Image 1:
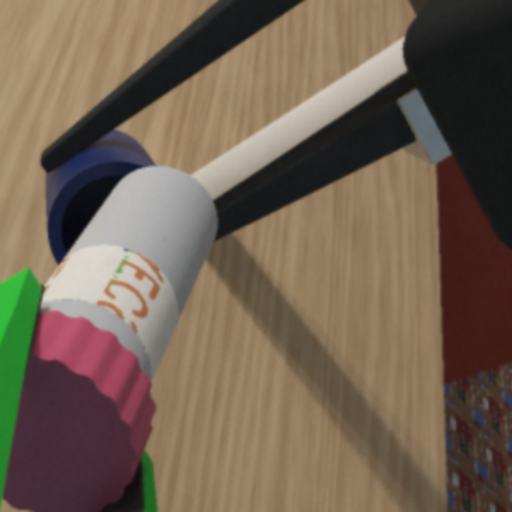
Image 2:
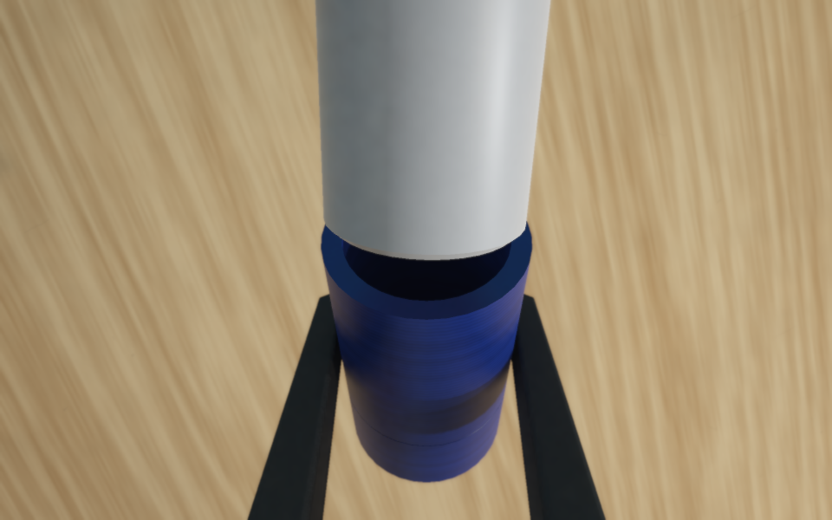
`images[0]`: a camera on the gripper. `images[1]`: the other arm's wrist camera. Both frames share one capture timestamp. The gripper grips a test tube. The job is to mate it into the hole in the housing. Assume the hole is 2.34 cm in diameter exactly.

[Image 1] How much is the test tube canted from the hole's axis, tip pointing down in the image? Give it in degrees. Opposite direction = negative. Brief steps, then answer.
Tip at [162, 217]
50 mm back along its center line: [88, 346]
If it were straight, that would be at [206, 295]
The difference has a component of 59.8 px down in the image
At about 6.18 px/mm, that's 59.8 / 6.18 = 9.7 mm
Its tail end leans asin(9.7 / 50) = 11° that way, so its tip points up in the image
Answer: -11

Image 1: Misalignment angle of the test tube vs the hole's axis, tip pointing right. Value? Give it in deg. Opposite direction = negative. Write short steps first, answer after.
Tip at [162, 217]
50 mm back along its center line: [88, 346]
If it were straight, that would be at [206, 295]
The difference has a component of 112.4 px left
At about 6.56 px/mm, that's 112.4 / 6.56 = 17.1 mm
Its tail end leans asin(17.1 / 50) = 20° that way, so its tip points right
Answer: 20

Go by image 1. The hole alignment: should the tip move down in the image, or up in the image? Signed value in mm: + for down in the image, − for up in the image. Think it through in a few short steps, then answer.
Tip at [162, 217], hole at [115, 229]
Gap along the axis ≈ 11.4 mm
Pushed straight in, it lands at [155, 204]
Its miss has a component of 25.1 px up in the image
Scale that way ≈ 4.63 px/mm
Offset = 25.1 / 4.63 = 5.4 mm
Answer: 5.4
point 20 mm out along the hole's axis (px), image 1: [124, 255]
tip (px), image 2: [424, 224]
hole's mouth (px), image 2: [426, 235]
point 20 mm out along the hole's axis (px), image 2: [426, 108]
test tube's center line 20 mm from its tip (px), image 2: [431, 32]
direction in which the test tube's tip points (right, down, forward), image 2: [-0.03, 0.92, 0.39]
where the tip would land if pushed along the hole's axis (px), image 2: [424, 290]
